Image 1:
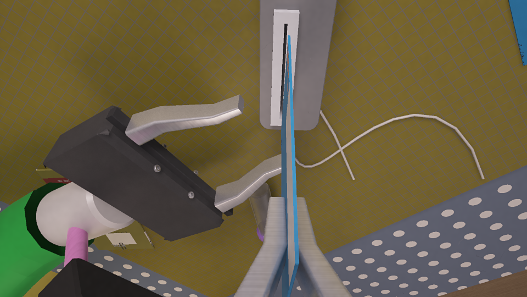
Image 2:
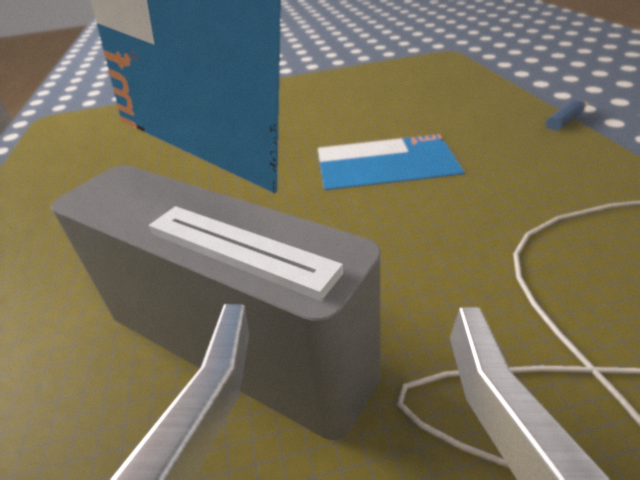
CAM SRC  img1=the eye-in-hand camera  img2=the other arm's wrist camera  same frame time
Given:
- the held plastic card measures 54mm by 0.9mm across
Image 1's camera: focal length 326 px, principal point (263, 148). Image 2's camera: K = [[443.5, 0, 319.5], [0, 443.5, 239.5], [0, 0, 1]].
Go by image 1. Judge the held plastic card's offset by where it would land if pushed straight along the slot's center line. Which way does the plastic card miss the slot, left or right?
right

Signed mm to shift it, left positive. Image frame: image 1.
1 mm

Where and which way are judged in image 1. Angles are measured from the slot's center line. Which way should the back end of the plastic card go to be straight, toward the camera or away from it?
Toward the camera, by 11°.

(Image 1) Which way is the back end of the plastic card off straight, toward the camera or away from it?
Away from the camera, by 11°.

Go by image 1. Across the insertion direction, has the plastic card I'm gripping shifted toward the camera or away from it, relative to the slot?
It has shifted toward the camera.

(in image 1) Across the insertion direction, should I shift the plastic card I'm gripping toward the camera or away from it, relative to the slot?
I should shift it away from the camera.
